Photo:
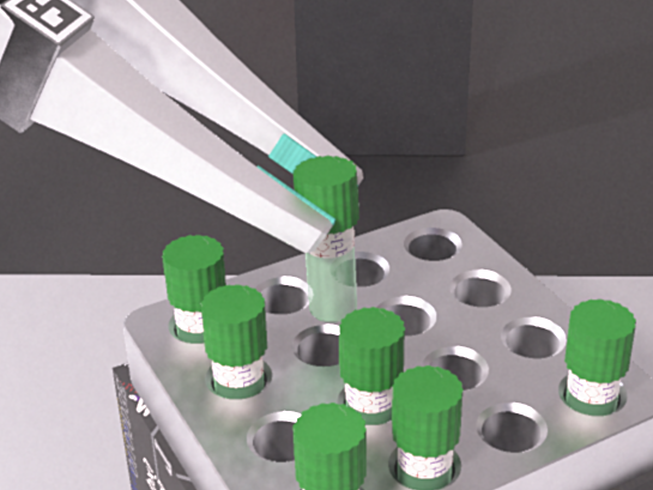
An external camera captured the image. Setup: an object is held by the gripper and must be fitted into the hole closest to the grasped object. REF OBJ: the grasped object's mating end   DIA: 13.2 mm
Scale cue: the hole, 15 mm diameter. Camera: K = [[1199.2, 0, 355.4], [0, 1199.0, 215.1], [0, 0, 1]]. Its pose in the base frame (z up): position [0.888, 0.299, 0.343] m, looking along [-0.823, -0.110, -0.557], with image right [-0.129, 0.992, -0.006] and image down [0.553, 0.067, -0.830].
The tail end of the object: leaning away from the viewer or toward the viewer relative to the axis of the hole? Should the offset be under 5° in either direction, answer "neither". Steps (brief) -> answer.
If it were straight, the object would be seen about 52° from end-on
It's seen about 54° from end-on
Its tail end leans 54 - 52 = 2° away from the viewer, so its leading end points toward the viewer
=> neither

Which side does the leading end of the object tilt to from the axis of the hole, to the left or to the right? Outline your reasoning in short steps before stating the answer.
Leading end at (333, 309)
30 mm back along its center line: (327, 216)
If it were straight, that would be at (331, 219)
The difference has a component of 3.7 px to the left
At about 3.83 px/mm, that's 3.7 / 3.83 = 1.0 mm
Its tail end leans asin(1.0 / 30) = 2° that way, so its leading end points to the right
=> right

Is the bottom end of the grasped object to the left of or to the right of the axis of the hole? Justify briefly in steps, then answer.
Leading end at (333, 309), hole at (324, 345)
Gap along the axis ≈ 8.3 mm
Pushed straight in, it lands at (334, 333)
Its miss has a component of 9.8 px to the right
Scale that way ≈ 3.61 px/mm
Offset = 9.8 / 3.61 = 2.7 mm
=> right

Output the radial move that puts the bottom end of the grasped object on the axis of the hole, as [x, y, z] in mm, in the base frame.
[5.5, -1.9, 0.0]

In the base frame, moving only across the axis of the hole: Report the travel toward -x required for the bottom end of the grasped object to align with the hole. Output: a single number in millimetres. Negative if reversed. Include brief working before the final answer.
Move to the right ≈ -2.7 mm, along [-0.16, 0.99, 0.00]
Move away from the viewer ≈ -5.1 mm, along [-0.99, -0.16, 0.00]
x: -2.7 × -0.16 + -5.1 × -0.99 = 5.5 mm
=> -5.5

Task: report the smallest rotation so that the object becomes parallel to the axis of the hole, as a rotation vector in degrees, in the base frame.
[-2, 2, 0]

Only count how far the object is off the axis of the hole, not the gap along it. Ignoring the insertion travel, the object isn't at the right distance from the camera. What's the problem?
It's too far from the camera.

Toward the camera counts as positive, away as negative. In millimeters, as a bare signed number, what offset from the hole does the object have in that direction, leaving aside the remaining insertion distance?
-5.1

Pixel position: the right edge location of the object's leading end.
(354, 308)

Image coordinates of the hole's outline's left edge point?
(297, 346)

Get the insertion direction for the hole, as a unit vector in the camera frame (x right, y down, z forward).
[0.01, 0.83, 0.56]

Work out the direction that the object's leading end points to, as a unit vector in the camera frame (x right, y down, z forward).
[0.04, 0.85, 0.52]
